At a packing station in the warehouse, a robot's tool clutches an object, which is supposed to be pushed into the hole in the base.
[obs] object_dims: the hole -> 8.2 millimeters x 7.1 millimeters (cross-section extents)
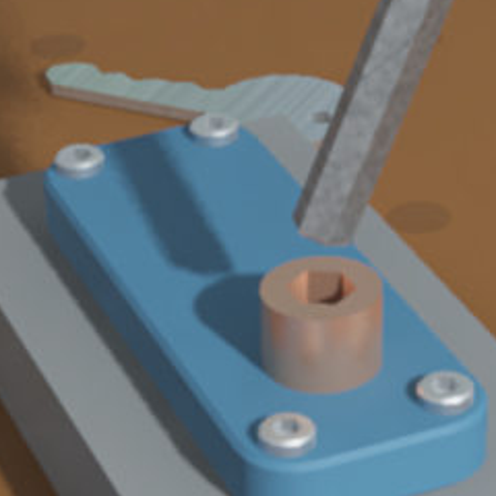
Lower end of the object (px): (319, 234)
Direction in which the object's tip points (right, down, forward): [-0.32, 0.81, 0.49]
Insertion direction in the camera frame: [0.08, 0.78, 0.62]
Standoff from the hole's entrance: 7.0 mm
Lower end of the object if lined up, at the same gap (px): (320, 233)
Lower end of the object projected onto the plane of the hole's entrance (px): (320, 287)
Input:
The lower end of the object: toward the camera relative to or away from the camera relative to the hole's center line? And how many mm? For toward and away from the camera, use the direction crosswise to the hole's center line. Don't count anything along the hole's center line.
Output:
Toward, 0.1 mm
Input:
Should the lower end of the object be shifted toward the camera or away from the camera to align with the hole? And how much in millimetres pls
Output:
Away, 0.1 mm
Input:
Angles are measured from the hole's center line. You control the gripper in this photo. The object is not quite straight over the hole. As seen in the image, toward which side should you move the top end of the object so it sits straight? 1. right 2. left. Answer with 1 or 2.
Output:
2
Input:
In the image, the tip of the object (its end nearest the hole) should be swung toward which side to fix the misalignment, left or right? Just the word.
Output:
right
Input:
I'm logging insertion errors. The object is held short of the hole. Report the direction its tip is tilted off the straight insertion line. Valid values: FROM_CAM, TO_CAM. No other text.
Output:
TO_CAM
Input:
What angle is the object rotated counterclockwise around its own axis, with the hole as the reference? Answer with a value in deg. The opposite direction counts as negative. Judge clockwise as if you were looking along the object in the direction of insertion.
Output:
-12
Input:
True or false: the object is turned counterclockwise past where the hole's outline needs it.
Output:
False
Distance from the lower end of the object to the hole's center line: 0.1 mm
